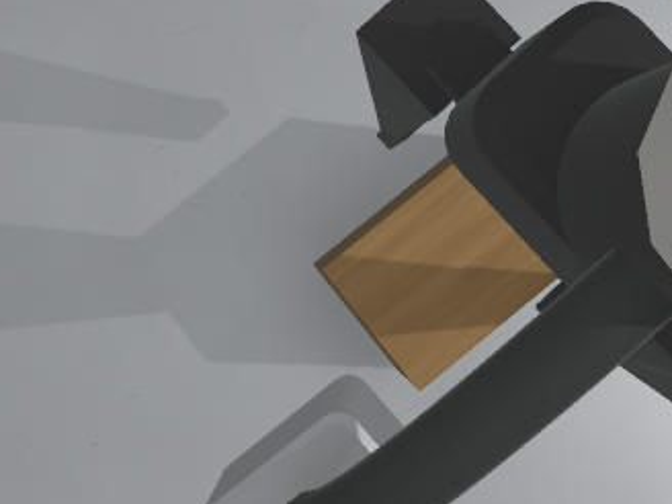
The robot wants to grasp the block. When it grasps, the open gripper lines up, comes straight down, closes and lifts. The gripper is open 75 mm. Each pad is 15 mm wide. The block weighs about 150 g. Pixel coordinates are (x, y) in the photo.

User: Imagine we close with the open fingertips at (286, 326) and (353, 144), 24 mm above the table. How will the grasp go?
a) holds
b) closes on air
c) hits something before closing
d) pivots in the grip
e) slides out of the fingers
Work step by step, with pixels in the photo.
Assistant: Way in: clear.
The fingers overlap it by 33 mm from their tips.
They meet a corner or a slope.
That's too steep for friction to hold.
Answer: e
